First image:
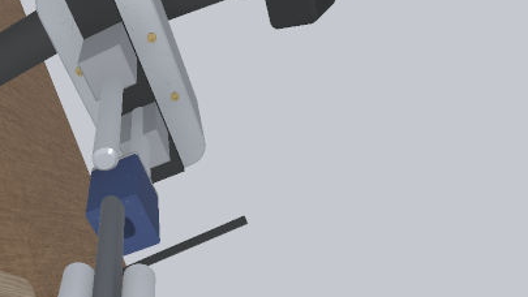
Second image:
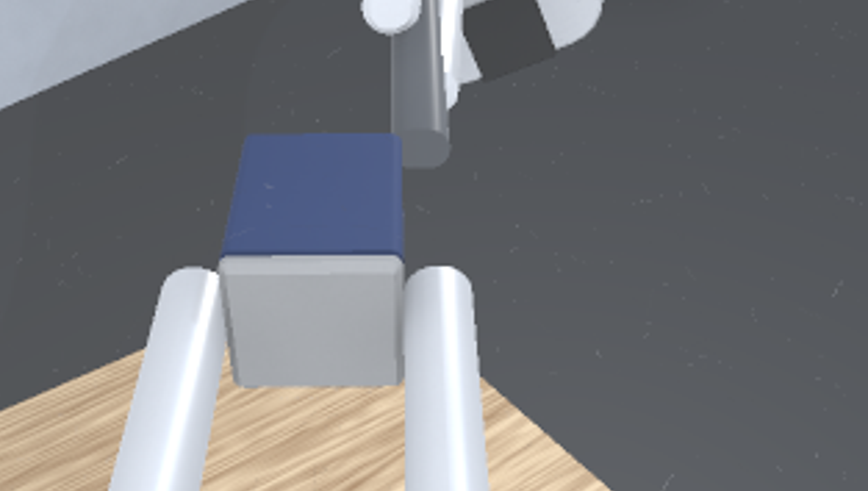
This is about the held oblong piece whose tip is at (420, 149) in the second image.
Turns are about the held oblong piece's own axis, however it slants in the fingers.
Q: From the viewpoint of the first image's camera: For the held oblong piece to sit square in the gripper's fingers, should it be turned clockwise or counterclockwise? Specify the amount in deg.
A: 24° clockwise
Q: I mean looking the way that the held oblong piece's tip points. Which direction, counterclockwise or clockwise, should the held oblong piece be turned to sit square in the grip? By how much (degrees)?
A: 24° clockwise
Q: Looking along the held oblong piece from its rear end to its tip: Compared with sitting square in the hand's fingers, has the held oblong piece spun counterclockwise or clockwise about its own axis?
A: Counterclockwise
